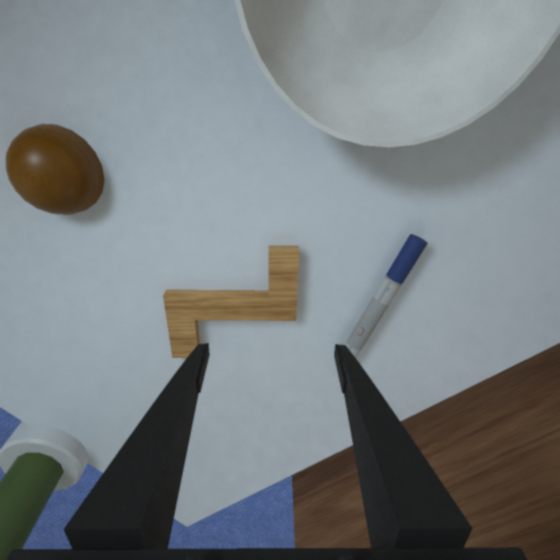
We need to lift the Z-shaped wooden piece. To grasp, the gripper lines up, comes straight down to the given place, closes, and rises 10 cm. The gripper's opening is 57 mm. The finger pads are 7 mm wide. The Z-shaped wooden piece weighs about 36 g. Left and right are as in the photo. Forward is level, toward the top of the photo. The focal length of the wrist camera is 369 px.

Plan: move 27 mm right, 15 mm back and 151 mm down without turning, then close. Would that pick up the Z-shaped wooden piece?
No.
